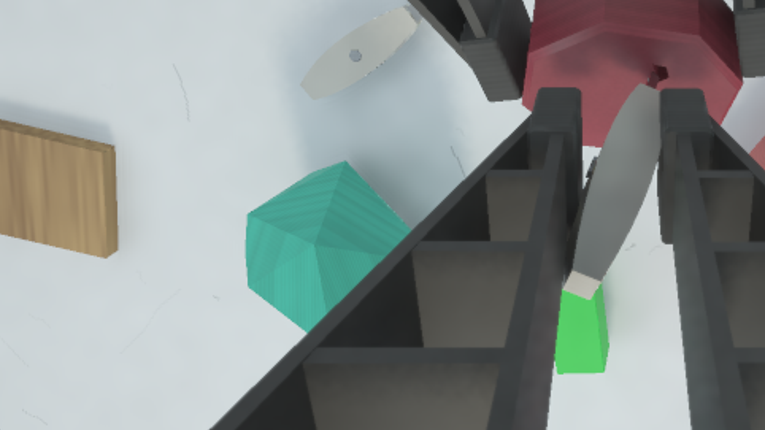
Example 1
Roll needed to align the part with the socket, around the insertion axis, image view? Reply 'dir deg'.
ccw 28

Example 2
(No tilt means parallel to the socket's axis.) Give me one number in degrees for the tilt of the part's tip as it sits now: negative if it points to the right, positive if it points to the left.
-12°

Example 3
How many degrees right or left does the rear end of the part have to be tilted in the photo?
12° right.

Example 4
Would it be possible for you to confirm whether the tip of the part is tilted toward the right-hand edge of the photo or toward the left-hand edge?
It is tilted toward the right-hand edge.

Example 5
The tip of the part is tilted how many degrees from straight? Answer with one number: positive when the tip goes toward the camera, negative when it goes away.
-12°

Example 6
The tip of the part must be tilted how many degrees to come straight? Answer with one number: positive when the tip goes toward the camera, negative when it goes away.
+12°

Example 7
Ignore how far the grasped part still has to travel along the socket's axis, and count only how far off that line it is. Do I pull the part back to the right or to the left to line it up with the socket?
right
